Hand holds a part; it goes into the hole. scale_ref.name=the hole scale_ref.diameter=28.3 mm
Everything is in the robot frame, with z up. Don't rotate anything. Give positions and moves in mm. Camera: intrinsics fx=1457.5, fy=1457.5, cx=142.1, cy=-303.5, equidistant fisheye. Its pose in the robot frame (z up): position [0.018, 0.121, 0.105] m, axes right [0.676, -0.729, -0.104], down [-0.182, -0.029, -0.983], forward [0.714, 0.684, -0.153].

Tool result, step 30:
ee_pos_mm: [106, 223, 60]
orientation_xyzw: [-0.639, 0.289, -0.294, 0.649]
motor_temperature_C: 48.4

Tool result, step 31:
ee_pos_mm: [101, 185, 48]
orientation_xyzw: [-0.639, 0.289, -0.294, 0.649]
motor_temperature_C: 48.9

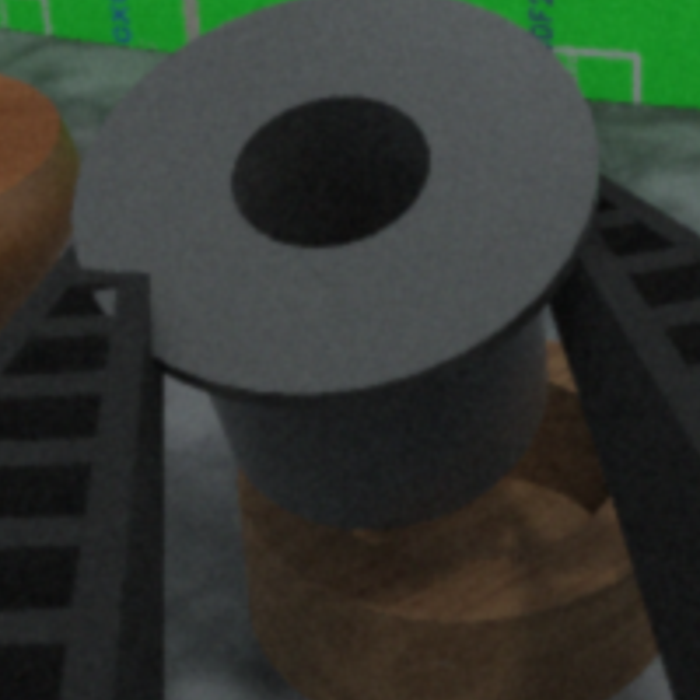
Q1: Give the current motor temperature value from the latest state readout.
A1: 48.9 C
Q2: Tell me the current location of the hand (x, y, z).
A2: [101, 185, 48]
